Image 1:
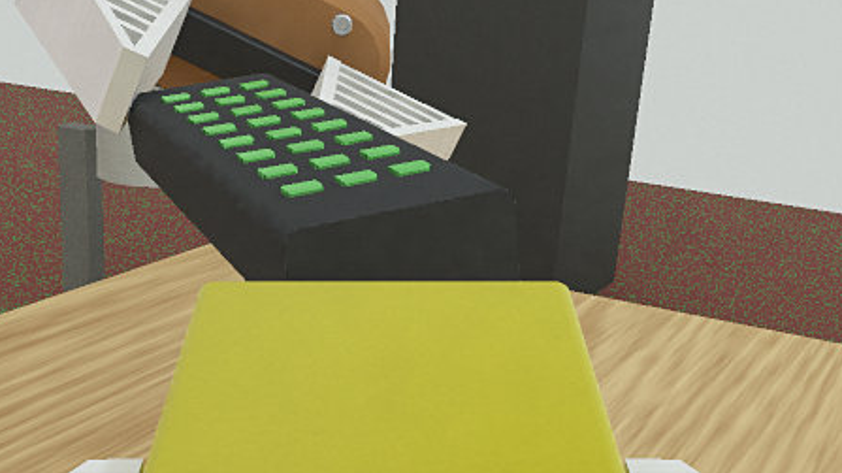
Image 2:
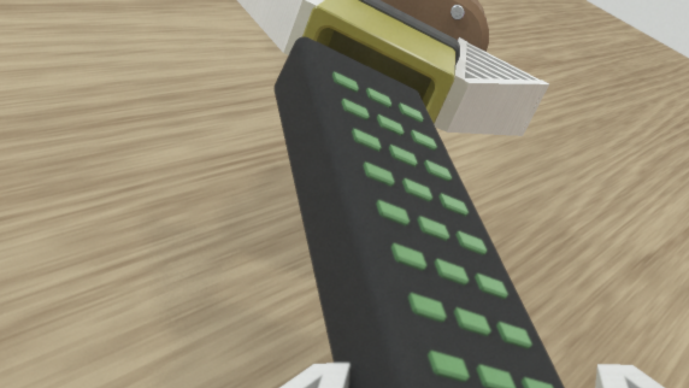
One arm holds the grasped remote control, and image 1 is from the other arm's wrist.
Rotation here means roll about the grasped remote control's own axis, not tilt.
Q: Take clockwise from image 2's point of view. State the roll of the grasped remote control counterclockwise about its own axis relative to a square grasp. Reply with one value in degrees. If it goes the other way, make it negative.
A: -33

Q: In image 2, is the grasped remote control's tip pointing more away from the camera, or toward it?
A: away

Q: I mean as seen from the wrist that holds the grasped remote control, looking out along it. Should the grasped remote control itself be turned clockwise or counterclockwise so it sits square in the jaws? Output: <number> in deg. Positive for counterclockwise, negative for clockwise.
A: +33
